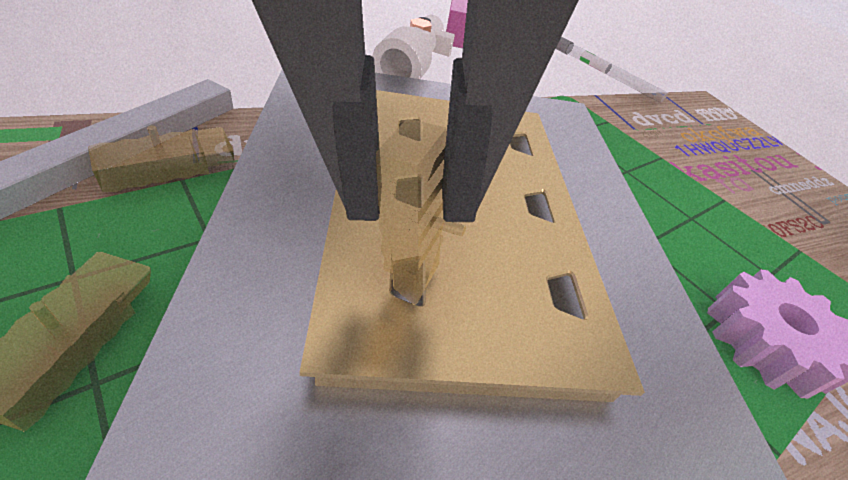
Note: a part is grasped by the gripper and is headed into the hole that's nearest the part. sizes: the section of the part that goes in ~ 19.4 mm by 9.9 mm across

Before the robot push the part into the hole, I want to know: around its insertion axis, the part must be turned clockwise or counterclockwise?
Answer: Counterclockwise
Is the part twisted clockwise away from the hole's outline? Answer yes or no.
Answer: Yes
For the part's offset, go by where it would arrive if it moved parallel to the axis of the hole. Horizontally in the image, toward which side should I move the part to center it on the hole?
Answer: The left.
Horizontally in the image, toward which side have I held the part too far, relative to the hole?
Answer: The right.
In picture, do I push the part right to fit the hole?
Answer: No
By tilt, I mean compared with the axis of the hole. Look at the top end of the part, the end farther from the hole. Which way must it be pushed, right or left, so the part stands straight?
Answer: Right
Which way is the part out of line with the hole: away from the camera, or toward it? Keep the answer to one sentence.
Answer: It is out of line toward the camera.
